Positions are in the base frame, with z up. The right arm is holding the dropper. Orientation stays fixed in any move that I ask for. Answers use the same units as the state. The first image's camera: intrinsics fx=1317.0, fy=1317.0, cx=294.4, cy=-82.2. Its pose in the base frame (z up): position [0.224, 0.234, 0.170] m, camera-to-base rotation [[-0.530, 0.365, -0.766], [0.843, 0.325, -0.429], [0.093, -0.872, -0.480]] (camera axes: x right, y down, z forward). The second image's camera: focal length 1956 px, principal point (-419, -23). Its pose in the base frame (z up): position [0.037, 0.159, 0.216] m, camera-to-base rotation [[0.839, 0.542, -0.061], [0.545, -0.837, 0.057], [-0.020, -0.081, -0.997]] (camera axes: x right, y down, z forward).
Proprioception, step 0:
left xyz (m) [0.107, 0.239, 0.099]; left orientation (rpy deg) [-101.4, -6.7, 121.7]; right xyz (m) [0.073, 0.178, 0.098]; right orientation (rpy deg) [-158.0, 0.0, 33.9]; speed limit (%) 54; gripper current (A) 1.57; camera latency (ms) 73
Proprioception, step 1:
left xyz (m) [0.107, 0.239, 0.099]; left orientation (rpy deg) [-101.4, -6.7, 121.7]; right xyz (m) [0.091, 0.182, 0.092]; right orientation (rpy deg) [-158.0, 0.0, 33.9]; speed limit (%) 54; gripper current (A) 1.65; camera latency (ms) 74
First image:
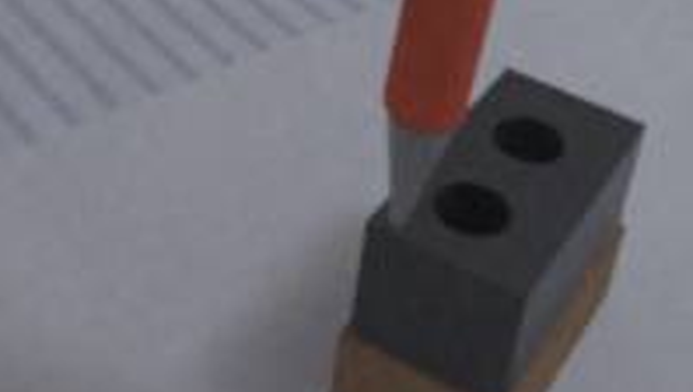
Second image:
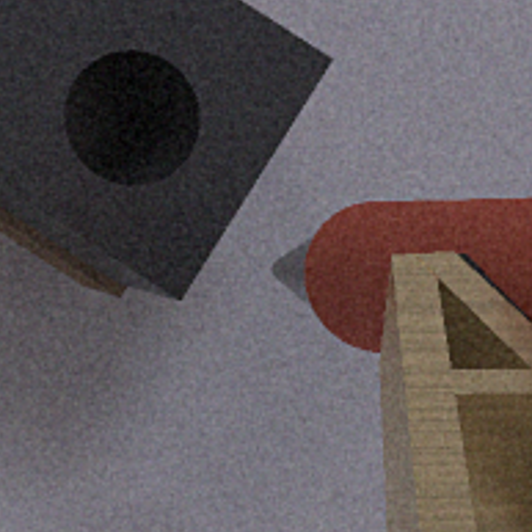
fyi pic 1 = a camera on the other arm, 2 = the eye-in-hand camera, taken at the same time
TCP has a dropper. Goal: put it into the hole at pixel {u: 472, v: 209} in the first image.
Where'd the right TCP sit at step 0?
[0.073, 0.178, 0.098]

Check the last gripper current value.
1.65 A

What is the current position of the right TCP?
[0.091, 0.182, 0.092]
